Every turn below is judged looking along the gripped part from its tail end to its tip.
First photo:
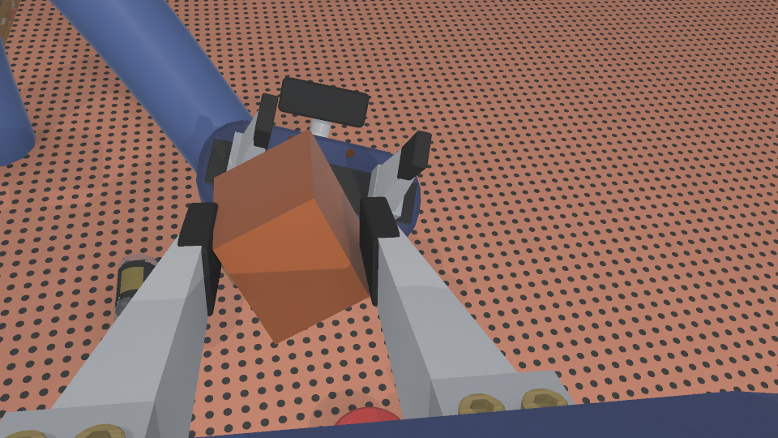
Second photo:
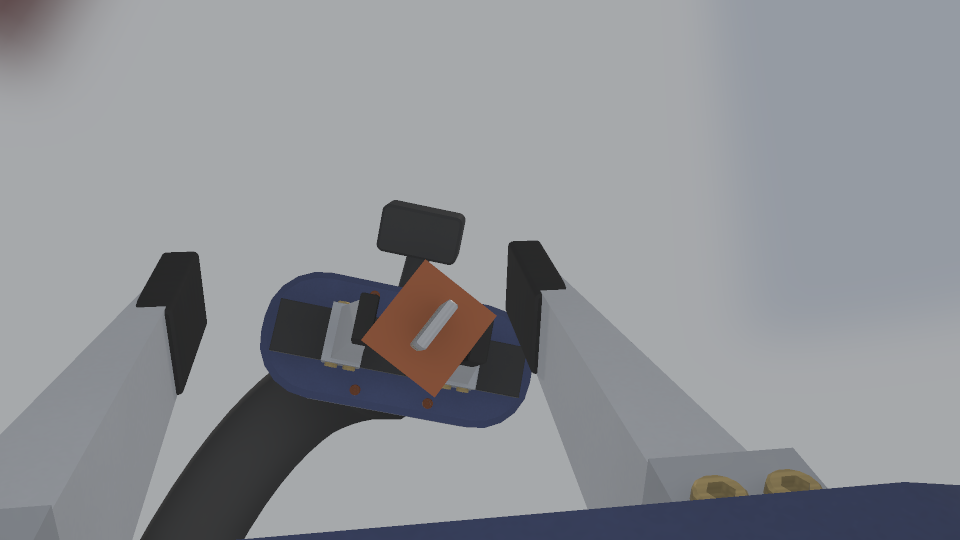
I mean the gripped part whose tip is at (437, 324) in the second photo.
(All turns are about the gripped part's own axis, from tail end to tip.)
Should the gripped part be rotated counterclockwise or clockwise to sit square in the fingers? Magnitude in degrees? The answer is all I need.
clockwise, 27 degrees
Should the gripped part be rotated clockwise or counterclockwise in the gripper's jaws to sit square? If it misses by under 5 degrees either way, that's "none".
clockwise
